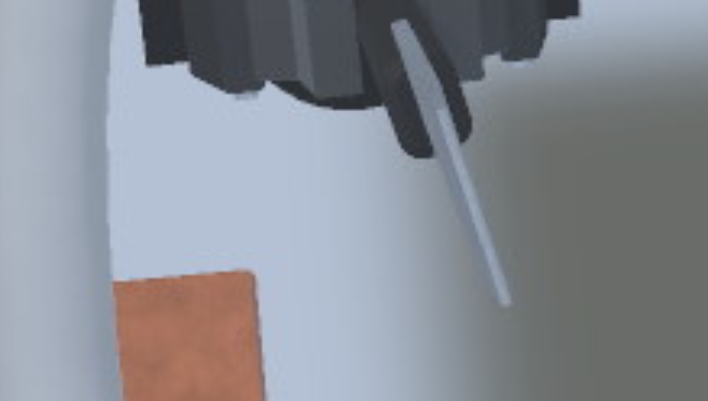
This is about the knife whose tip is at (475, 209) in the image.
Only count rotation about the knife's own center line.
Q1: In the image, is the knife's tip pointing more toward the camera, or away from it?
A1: Toward
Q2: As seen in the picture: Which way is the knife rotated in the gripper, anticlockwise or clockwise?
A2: Anticlockwise
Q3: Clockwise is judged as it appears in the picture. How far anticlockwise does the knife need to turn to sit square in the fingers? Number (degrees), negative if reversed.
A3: -13.4
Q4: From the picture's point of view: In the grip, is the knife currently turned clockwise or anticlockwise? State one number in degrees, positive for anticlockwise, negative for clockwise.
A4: 13.4
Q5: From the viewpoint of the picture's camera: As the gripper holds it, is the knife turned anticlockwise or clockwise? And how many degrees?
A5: 13.4° anticlockwise
